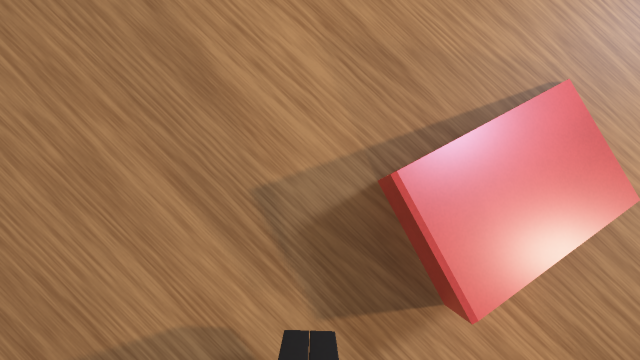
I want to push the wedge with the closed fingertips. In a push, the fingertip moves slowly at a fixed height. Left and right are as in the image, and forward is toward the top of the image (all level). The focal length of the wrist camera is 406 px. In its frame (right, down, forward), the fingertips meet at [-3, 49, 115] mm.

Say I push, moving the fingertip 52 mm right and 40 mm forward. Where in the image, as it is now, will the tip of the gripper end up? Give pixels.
[488, 211]

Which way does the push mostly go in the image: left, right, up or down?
right

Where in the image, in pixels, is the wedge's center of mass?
[491, 203]

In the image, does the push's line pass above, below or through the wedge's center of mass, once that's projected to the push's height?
Through it

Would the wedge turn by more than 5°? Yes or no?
No
